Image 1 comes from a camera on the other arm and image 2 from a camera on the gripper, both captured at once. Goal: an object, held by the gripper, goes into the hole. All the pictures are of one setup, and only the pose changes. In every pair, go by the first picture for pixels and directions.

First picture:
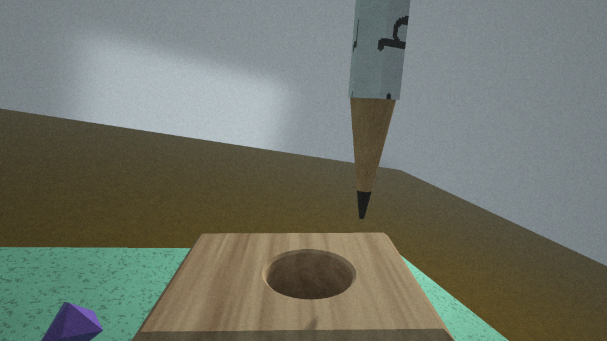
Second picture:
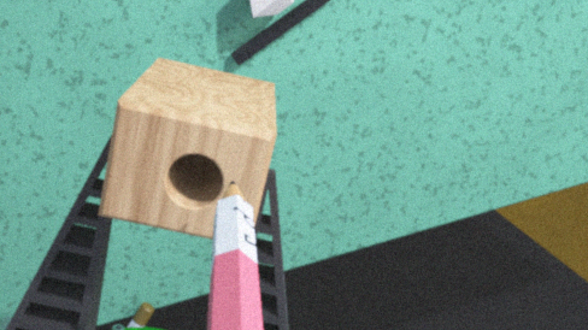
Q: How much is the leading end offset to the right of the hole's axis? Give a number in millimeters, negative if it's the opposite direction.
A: 10.6
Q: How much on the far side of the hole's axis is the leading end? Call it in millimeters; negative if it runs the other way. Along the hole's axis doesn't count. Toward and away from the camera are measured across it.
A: 7.3
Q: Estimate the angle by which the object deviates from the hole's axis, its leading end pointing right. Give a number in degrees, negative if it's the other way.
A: -3
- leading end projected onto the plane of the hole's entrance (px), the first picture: [359, 256]

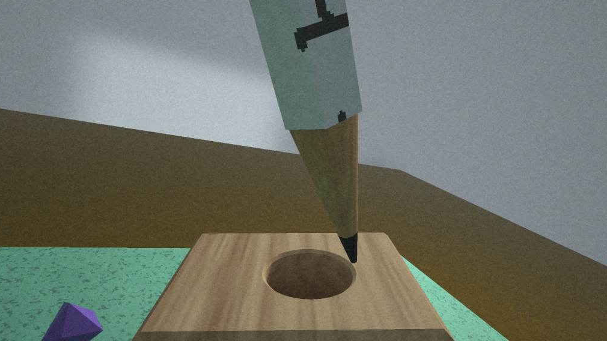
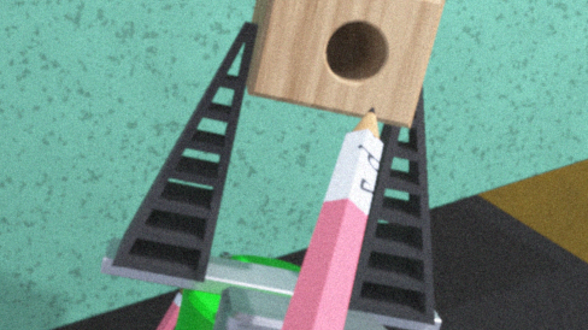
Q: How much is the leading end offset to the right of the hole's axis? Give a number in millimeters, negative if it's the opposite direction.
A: 7.9
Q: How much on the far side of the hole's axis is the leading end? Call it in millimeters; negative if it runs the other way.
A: -12.8
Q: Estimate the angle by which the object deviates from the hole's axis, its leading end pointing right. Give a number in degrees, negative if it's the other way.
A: 12
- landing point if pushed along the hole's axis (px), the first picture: [351, 314]

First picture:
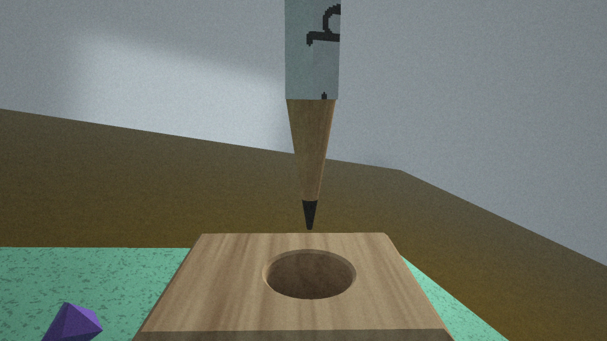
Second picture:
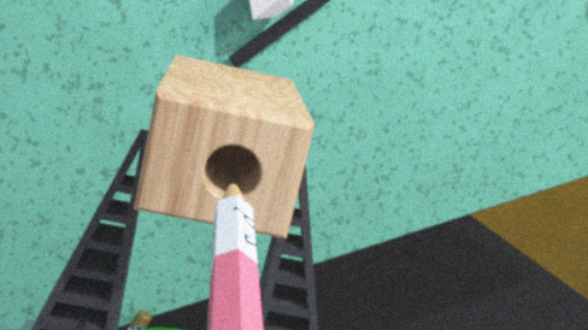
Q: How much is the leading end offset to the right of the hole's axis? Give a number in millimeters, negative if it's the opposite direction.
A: 0.0
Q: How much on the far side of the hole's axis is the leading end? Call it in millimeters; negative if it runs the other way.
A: 0.0
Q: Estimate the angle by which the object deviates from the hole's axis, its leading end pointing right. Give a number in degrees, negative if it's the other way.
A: 0
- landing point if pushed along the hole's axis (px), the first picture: [309, 270]

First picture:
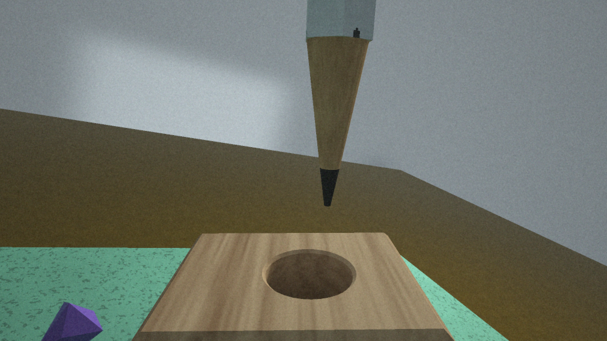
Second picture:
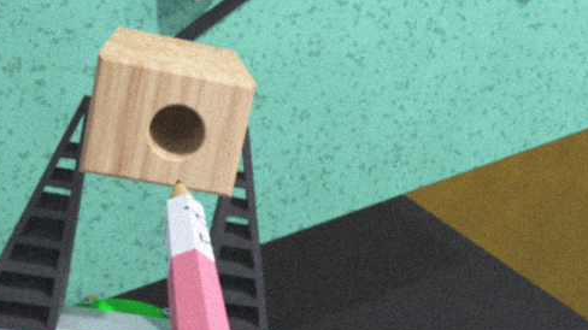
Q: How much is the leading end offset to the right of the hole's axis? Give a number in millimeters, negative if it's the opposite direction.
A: 3.1
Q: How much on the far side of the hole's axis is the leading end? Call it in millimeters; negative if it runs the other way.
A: -9.9
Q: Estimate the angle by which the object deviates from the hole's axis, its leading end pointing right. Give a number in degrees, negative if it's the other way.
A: -2
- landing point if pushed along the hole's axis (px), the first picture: [325, 301]

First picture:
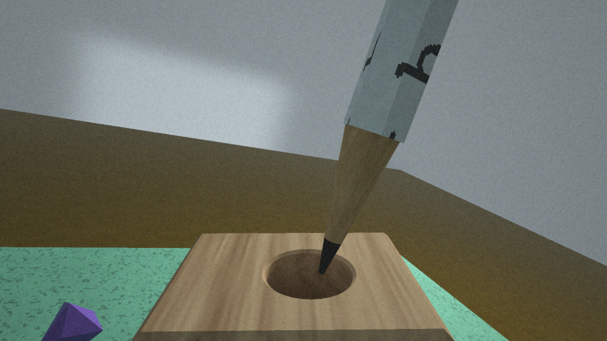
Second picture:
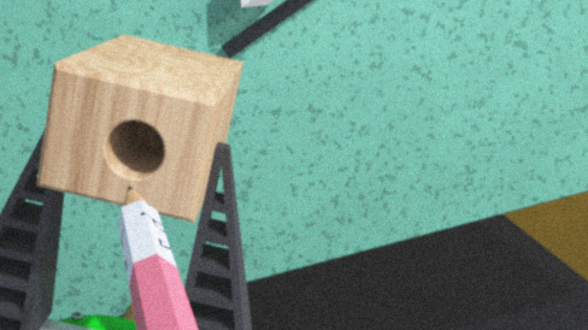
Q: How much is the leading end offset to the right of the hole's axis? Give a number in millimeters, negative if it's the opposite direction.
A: 2.3
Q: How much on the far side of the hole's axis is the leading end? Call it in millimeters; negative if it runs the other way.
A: -9.7
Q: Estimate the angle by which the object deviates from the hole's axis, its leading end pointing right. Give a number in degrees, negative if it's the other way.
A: -18
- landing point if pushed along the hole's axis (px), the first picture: [320, 300]

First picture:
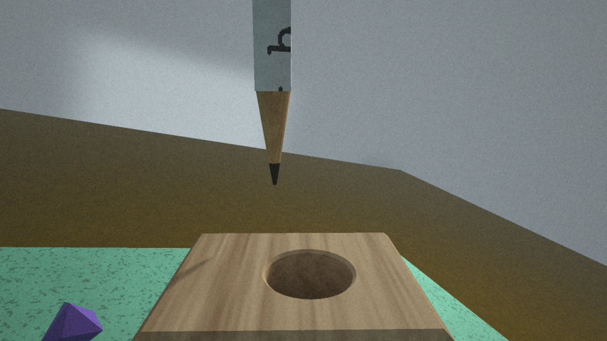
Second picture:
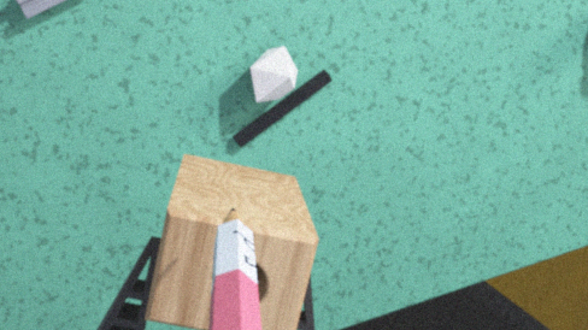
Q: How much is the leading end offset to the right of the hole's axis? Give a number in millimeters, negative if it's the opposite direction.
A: -8.0
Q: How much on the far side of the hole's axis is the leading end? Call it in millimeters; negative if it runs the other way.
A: 27.8
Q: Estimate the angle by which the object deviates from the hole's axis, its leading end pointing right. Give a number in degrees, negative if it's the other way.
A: 0
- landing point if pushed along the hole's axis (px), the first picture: [275, 219]
